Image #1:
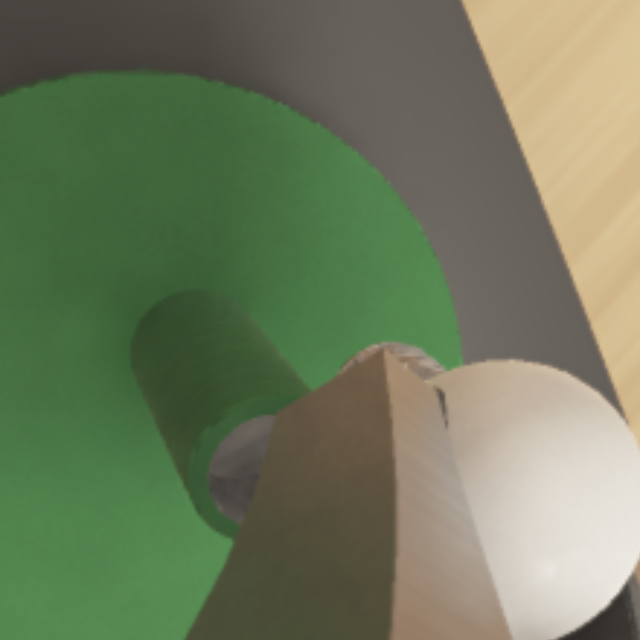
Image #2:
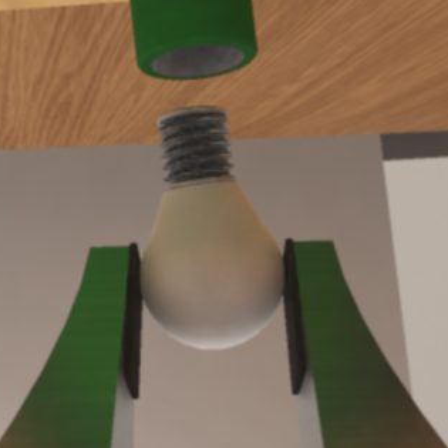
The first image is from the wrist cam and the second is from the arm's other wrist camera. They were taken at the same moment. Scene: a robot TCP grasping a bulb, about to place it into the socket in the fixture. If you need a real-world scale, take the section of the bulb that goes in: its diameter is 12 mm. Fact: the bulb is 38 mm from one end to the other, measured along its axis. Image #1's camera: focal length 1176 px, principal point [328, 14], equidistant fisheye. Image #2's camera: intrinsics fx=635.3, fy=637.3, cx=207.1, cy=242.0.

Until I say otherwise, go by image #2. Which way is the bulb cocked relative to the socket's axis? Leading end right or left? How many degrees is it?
1° left

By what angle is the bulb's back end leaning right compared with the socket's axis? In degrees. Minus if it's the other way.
+1

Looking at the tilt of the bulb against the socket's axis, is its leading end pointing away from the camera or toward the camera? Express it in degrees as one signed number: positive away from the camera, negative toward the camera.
-1

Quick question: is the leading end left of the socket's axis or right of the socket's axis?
Left

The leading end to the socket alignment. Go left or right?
Right

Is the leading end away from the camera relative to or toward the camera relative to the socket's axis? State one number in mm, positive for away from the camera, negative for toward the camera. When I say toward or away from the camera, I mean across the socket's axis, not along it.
+13
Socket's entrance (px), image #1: [271, 472]
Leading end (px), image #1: [382, 396]
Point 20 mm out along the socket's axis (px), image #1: [333, 568]
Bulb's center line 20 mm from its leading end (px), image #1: [469, 475]
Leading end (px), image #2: [191, 114]
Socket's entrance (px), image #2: [197, 62]
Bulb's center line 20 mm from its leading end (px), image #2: [207, 237]
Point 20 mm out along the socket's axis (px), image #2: [213, 203]
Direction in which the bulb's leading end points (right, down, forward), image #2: [-0.13, -0.99, 0.02]
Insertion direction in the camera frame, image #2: [-0.11, -0.99, 0.04]
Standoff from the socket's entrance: 4 mm
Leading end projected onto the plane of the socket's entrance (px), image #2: [189, 90]
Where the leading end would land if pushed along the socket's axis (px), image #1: [369, 382]

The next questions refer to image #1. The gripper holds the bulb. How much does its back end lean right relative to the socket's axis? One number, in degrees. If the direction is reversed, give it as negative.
0
